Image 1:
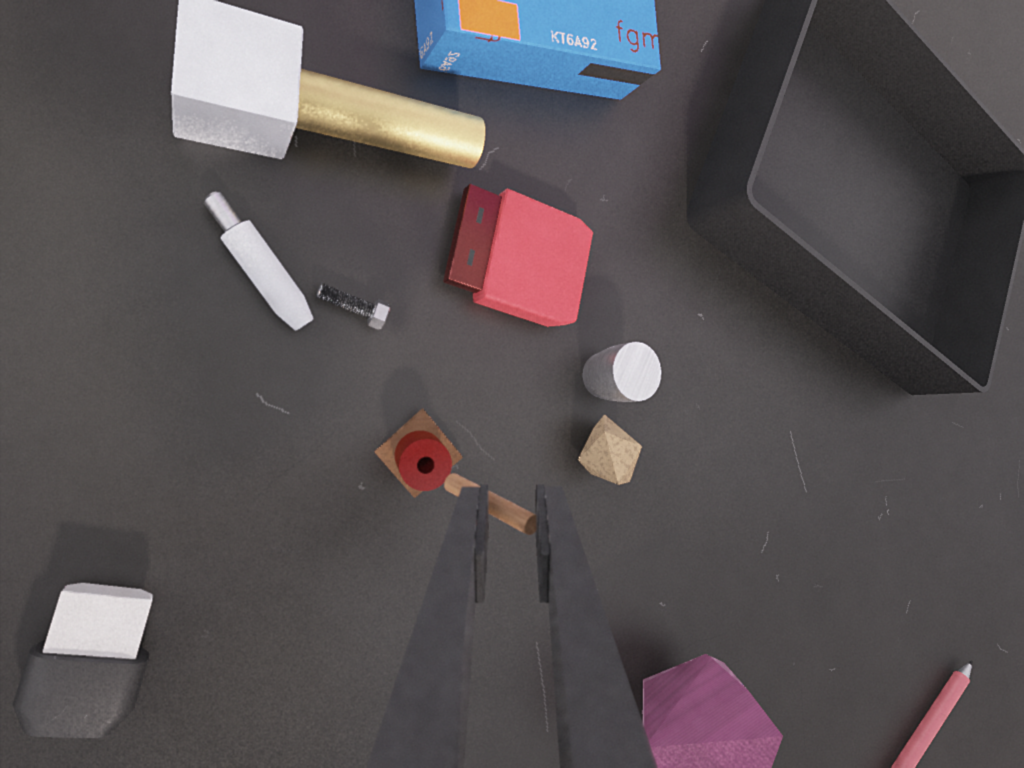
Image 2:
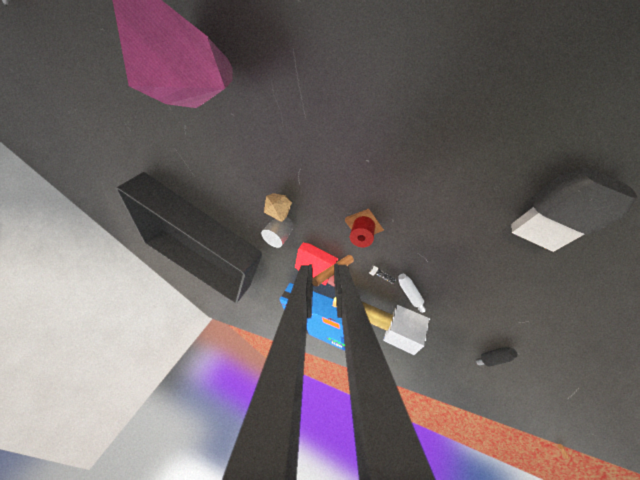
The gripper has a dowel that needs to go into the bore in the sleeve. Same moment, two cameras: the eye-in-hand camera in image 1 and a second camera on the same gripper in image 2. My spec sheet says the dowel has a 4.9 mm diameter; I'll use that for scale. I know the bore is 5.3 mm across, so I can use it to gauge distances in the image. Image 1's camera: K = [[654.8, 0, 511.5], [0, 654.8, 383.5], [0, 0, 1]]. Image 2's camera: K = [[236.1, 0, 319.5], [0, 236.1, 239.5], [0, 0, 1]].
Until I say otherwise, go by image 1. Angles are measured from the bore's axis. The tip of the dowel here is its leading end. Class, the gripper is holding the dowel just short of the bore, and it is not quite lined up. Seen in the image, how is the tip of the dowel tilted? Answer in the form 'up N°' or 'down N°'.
up 8°
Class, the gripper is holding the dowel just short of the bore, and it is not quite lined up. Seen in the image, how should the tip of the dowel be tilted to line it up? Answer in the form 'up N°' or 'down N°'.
down 8°
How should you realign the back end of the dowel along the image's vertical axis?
Tilt it up
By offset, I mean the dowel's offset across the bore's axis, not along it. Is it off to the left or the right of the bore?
right
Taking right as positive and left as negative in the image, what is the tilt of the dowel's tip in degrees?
-28°
